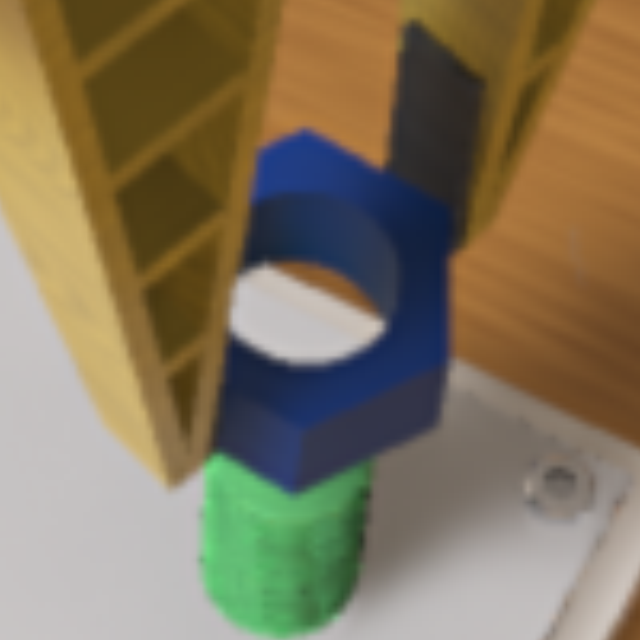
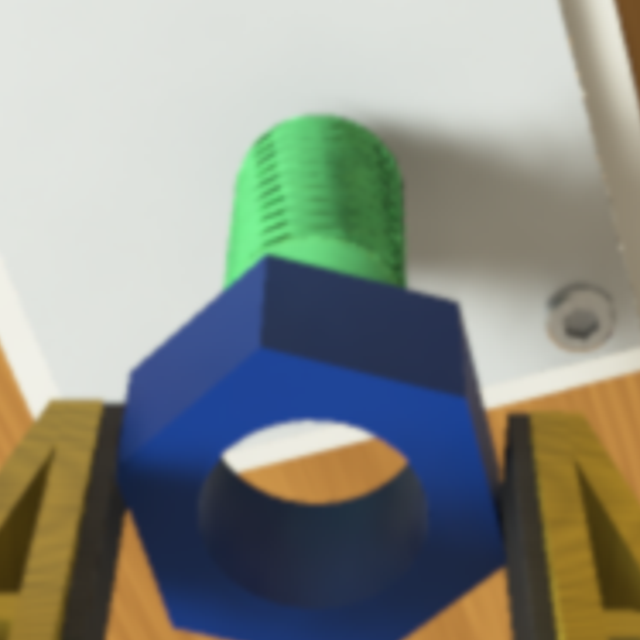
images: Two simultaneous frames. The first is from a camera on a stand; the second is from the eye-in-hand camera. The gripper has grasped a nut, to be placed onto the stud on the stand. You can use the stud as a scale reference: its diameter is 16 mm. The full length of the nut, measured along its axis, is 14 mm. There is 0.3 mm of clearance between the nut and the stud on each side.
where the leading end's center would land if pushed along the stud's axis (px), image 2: x=319, y=309
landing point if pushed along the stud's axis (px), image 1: x=286, y=433
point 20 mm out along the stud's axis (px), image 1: x=301, y=340
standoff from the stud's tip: 16.9 mm

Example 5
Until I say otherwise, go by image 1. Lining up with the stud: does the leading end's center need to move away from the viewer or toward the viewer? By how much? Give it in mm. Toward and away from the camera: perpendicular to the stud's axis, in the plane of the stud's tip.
1.0 mm toward

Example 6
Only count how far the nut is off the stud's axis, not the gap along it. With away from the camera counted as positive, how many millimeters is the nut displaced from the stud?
1.0 mm
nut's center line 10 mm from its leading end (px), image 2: x=313, y=489
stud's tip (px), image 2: x=314, y=321
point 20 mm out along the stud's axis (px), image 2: x=310, y=448
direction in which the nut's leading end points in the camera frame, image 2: [0.03, -0.58, 0.81]
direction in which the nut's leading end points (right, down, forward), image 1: [-0.03, 0.59, 0.80]
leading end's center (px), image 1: x=294, y=346
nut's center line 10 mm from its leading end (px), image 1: x=302, y=294
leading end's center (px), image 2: x=316, y=414

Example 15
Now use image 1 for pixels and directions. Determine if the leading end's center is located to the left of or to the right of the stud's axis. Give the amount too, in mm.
0.6 mm left
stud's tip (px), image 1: x=291, y=443

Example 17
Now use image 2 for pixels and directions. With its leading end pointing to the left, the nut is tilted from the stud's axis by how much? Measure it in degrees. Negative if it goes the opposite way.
0
